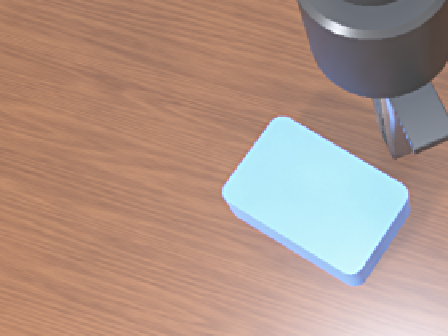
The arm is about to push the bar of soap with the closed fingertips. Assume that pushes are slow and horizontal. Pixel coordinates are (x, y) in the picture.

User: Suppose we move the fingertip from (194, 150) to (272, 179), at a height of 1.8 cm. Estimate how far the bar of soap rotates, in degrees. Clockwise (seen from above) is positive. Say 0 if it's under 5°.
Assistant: 0
